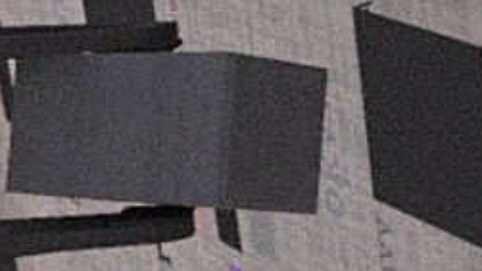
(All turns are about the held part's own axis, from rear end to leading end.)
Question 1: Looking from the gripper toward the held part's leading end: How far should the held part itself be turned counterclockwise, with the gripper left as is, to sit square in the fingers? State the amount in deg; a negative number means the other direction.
-14
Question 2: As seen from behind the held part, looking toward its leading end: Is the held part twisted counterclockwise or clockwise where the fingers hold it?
counterclockwise
